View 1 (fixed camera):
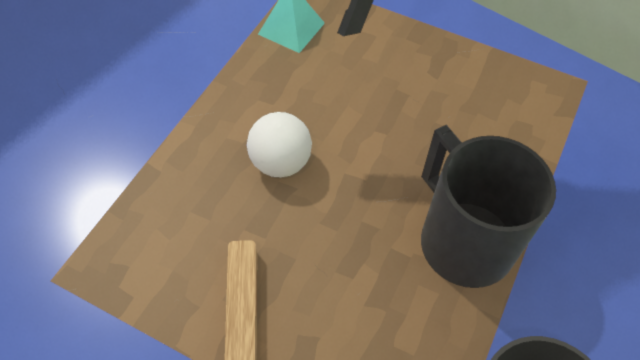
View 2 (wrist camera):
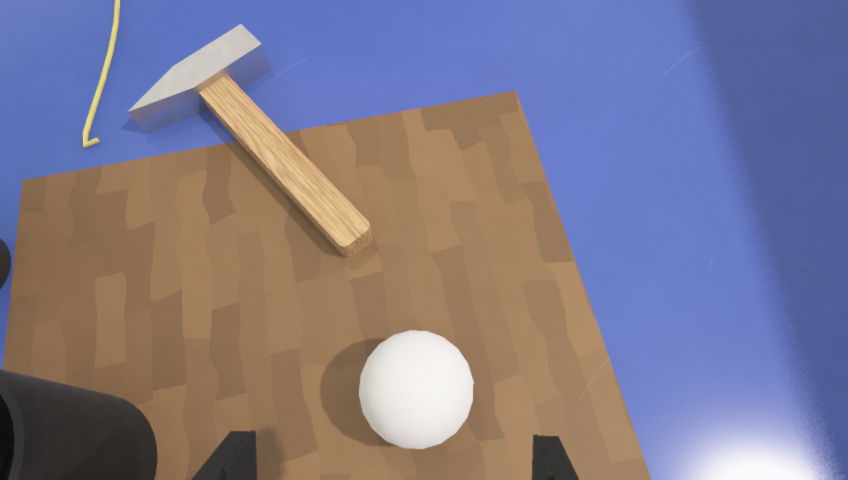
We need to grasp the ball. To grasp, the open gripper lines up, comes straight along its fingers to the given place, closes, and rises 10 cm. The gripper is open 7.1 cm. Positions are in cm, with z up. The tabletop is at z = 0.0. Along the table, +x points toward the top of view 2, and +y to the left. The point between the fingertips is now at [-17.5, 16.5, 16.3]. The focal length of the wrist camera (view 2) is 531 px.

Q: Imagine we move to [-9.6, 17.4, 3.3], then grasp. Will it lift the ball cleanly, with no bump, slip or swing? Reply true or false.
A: false

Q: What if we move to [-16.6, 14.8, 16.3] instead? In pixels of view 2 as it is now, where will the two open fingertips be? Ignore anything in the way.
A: [322, 436] and [590, 440]

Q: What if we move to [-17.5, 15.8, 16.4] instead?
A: [281, 473] and [559, 478]
